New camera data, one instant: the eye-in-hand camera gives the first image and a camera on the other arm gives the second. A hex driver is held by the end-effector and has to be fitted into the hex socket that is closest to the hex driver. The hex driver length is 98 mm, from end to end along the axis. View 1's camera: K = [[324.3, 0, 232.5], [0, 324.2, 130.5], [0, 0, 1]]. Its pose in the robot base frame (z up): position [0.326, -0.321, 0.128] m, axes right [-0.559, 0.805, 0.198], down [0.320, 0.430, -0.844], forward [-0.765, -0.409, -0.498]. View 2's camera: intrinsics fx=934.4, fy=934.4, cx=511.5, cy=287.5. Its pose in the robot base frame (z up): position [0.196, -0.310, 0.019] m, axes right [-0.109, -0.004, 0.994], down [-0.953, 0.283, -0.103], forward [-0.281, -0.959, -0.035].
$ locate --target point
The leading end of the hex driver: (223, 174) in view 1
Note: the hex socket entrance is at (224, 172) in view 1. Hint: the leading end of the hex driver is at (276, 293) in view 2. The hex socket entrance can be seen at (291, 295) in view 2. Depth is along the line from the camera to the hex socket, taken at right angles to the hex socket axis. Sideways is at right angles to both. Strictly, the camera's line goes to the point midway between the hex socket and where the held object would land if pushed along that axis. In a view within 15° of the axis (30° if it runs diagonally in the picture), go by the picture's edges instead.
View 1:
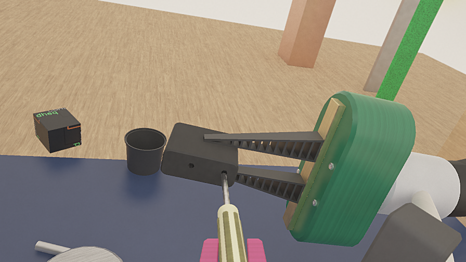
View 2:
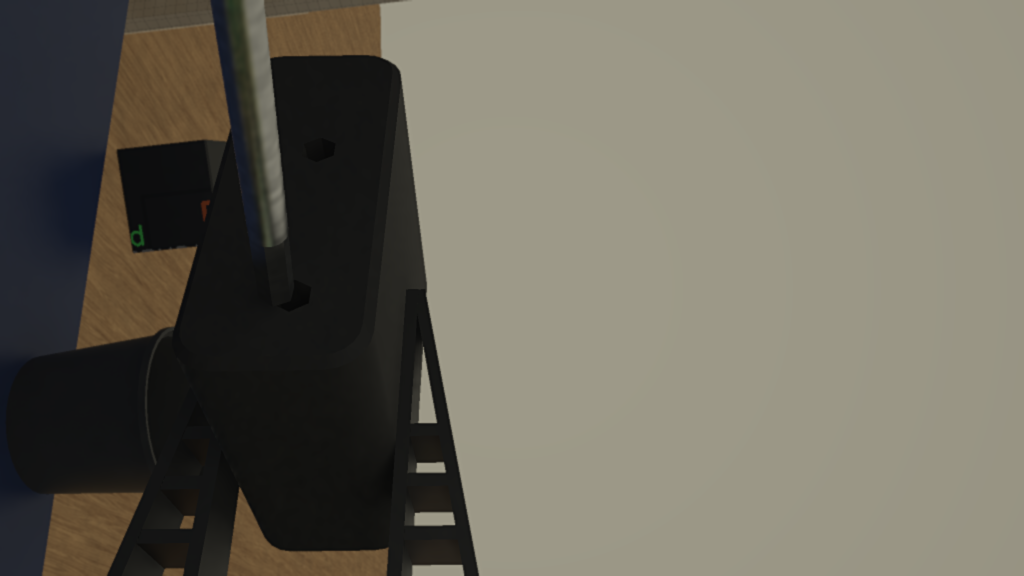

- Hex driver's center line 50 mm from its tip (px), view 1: (228, 217)
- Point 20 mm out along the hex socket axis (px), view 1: (223, 190)
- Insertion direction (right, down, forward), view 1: [0.00, -0.43, 0.90]
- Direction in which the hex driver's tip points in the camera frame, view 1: [-0.08, -0.33, 0.94]
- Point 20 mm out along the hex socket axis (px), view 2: (248, 152)
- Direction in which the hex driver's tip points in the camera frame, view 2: [-0.12, 0.60, 0.79]
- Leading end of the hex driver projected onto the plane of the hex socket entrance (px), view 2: (277, 295)
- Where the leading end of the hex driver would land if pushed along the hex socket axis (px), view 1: (223, 174)
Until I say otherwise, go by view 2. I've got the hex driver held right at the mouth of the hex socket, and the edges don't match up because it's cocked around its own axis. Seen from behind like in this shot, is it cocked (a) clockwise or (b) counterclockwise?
a
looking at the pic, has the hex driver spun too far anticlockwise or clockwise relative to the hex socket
clockwise
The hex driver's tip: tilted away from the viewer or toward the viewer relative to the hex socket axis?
Away
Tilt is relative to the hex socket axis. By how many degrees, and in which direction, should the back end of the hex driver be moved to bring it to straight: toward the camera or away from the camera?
5°, away from the camera
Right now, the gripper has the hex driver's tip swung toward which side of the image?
Left
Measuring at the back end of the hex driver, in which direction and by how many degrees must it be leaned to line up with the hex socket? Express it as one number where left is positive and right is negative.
+6°
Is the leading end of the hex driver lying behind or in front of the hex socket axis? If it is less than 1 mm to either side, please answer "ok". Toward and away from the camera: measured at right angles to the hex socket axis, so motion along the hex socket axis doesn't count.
ok
